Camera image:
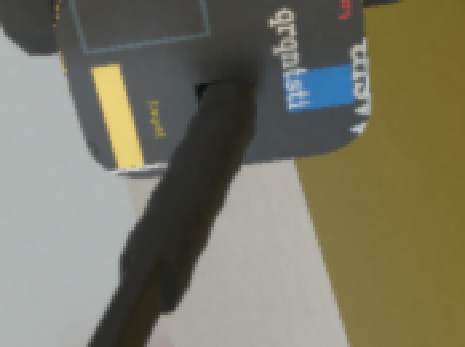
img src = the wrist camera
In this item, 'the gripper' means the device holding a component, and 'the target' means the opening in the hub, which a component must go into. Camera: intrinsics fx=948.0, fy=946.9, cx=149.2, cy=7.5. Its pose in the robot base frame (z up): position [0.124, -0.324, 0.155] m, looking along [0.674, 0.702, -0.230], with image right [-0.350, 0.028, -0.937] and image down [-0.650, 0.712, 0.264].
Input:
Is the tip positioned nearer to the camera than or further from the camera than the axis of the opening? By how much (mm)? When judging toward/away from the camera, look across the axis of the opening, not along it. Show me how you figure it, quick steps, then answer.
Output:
Tip at (240, 90), opening at (214, 95)
Gap along the axis ≈ 0.9 mm
Pushed straight in, it lands at (240, 86)
Its miss has a component of 6.4 px nearer to the camera
Scale that way ≈ 5.48 px/mm
Offset = 6.4 / 5.48 = 1.2 mm
So: 1.2 mm nearer
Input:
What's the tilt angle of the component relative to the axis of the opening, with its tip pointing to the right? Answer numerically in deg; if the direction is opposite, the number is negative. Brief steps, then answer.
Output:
Tip at (240, 90)
30 mm back along its center line: (172, 233)
If it were straight, that would be at (261, 252)
The difference has a component of 87.0 px to the left
At about 8.65 px/mm, that's 87.0 / 8.65 = 10.1 mm
Its back end leans asin(10.1 / 30) = 20° that way, so its tip points to the right
So: 20
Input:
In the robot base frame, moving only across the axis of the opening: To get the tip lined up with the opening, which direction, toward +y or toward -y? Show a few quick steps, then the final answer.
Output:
Move to the right ≈ -3.8 mm, along [-0.32, -0.10, -0.94]
Move further from the camera ≈ 1.2 mm, along [-0.22, 0.98, -0.03]
y: -3.8 × -0.1 + 1.2 × 0.98 = 1.6 mm
So: +y
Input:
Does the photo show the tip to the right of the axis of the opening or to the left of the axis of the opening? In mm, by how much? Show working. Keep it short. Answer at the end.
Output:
Tip at (240, 90), opening at (214, 95)
Gap along the axis ≈ 0.9 mm
Pushed straight in, it lands at (240, 86)
Its miss has a component of 26.9 px to the right
Scale that way ≈ 7.01 px/mm
Offset = 26.9 / 7.01 = 3.8 mm
So: 3.8 mm right
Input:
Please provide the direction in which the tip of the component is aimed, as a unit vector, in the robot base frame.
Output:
[0.74, 0.23, -0.64]
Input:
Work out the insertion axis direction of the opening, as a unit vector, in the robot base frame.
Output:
[0.92, 0.19, -0.34]
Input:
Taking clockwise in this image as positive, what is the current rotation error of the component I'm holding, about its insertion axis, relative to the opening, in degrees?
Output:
+9°
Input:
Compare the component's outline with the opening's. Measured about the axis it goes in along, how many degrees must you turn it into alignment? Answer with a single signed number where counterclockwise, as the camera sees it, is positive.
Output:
+9 degrees
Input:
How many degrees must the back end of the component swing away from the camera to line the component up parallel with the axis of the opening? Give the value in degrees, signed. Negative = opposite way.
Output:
5
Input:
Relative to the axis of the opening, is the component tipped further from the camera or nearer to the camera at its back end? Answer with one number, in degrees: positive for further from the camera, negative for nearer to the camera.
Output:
-5
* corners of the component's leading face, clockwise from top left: (227, 76), (255, 82), (253, 104), (226, 99)
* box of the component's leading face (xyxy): [226, 76, 255, 104]
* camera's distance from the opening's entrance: 13.7 cm
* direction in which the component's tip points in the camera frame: [0.34, -0.48, 0.80]
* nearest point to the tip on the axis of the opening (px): (214, 99)
